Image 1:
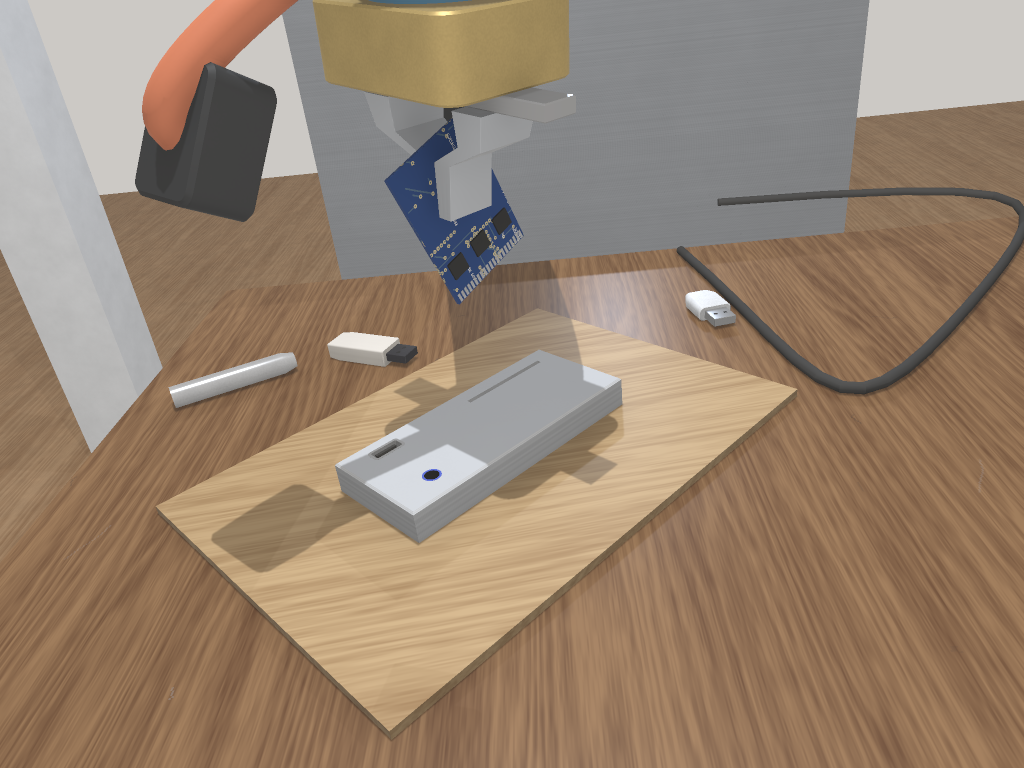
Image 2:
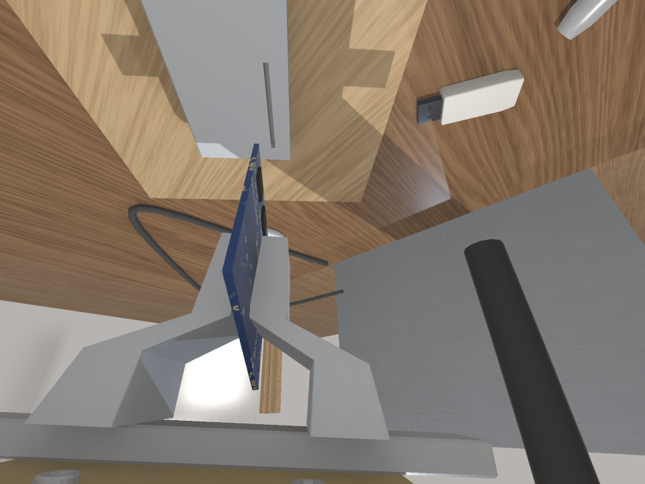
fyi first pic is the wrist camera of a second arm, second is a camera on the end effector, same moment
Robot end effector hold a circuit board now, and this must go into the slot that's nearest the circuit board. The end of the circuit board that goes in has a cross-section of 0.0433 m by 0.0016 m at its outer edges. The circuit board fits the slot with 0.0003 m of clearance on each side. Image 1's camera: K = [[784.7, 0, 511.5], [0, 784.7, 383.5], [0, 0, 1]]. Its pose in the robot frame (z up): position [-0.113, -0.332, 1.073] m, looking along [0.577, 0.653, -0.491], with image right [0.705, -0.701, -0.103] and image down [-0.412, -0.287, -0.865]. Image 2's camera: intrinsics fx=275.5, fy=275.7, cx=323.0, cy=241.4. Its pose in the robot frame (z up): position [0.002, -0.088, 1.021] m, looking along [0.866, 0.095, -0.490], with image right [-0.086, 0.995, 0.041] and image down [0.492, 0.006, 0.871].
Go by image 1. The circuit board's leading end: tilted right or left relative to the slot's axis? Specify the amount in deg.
18° right
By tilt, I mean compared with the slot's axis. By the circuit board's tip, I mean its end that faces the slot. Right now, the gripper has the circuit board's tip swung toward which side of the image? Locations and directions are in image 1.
Right
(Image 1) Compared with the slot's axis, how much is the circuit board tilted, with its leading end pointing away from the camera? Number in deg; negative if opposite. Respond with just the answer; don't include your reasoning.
13
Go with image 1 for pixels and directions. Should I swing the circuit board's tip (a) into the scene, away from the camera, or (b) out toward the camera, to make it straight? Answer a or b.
b
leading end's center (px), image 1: (491,269)
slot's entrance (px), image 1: (505,380)
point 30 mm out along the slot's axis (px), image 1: (497,319)
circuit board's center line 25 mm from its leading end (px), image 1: (465,221)
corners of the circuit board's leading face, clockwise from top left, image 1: (521,235), (523,236), (460,304), (457,303)
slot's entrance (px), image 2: (270,111)
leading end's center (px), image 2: (262,200)
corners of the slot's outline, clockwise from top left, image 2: (262,62), (268,62), (275,147), (271,147)
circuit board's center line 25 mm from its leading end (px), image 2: (257,241)
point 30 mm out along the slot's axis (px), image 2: (266,156)
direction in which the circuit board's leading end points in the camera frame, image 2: [-0.11, -0.62, 0.77]
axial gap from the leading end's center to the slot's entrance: 53.1 mm
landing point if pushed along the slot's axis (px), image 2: (270,111)
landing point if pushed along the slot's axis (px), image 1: (505,380)
